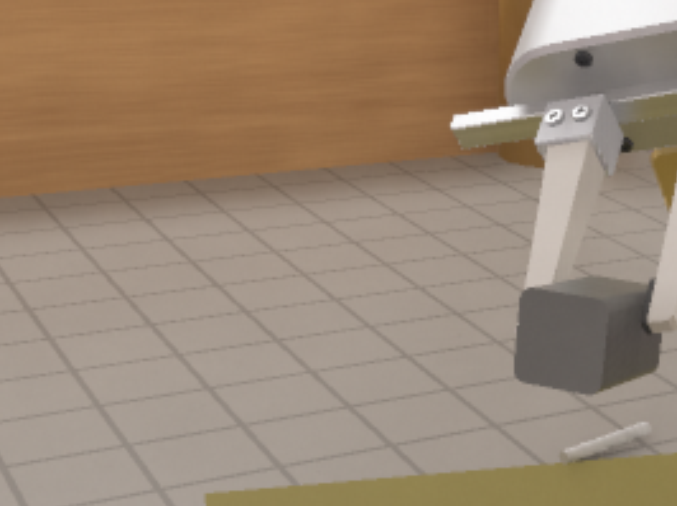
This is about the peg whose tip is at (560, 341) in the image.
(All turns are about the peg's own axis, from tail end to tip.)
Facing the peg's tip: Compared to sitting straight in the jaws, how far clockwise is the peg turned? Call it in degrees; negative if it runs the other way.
15

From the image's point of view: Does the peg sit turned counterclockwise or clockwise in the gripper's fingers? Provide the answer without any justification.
clockwise
